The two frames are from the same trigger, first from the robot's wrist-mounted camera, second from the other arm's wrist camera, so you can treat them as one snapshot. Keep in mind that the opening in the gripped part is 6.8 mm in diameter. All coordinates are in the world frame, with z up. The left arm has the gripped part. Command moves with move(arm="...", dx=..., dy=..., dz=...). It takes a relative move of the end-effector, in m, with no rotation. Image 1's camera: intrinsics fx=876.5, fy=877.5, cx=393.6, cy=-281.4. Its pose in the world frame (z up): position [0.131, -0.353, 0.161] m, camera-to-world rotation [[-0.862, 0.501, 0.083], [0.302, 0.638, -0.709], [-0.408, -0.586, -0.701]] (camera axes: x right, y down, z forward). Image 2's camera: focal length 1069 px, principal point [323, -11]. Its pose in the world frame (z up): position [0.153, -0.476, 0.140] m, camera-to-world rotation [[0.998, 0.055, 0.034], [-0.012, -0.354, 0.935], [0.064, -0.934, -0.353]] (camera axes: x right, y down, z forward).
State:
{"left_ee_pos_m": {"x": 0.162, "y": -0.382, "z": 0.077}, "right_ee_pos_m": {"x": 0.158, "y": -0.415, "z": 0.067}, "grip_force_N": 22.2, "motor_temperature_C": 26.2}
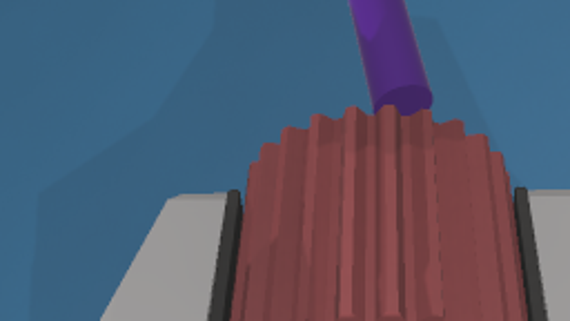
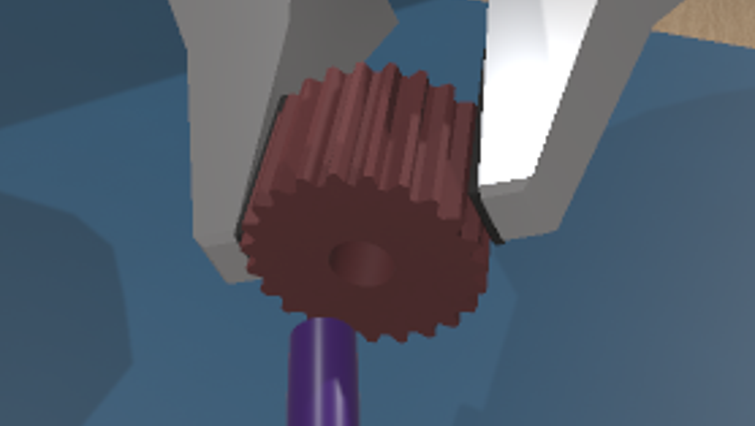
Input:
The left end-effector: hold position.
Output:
move(arm="left", dx=0.000, dy=0.000, dz=0.000)
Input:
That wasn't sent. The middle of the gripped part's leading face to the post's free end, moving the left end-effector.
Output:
move(arm="left", dx=-0.004, dy=-0.007, dz=-0.004)
